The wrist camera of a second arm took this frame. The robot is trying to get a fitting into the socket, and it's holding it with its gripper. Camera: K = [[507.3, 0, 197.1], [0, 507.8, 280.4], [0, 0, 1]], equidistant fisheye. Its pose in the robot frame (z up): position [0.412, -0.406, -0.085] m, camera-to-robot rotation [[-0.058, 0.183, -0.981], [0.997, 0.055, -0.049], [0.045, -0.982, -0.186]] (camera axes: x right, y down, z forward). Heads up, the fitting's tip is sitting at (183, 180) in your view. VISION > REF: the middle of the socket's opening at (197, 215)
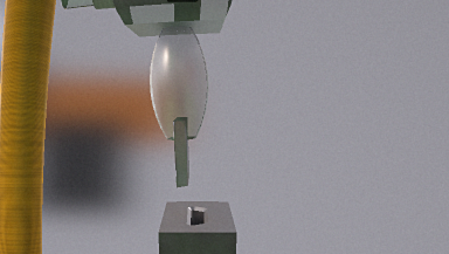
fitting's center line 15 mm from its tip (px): (179, 86)
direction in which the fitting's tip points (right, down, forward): [0.04, 0.93, 0.37]
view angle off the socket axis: 76.1°
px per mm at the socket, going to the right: 5.9
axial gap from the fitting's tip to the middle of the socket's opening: 6.5 mm
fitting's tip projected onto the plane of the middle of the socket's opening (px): (183, 220)
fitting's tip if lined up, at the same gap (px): (197, 176)
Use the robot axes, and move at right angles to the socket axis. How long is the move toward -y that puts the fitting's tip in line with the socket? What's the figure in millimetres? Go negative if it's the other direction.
-2.0
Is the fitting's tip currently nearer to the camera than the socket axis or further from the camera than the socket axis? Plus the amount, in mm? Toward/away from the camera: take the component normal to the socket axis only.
3.6 mm nearer
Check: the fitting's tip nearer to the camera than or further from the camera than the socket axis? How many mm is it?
3.6 mm nearer
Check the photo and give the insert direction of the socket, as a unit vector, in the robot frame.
[-0.19, 0.03, -0.98]
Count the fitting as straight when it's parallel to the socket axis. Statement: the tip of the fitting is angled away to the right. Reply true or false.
true
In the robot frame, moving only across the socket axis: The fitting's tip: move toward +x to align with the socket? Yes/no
no
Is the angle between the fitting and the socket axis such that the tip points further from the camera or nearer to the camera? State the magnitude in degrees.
0.3° further
